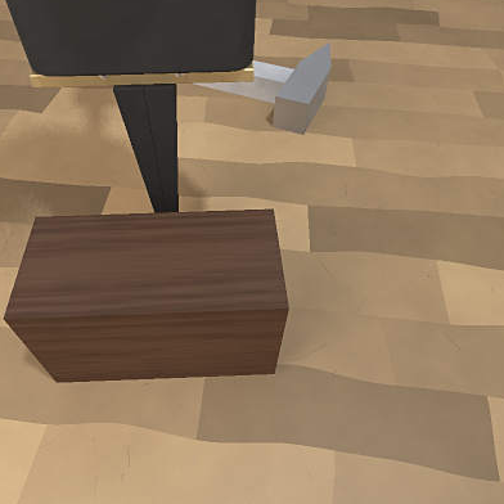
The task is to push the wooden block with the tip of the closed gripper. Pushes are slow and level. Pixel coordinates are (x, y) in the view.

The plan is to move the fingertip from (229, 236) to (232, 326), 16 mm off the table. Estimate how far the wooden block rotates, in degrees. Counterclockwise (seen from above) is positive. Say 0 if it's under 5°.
-33

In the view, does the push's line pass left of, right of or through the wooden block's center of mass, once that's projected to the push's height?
Right of it

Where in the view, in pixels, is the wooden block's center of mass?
(160, 299)

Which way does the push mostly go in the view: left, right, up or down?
down
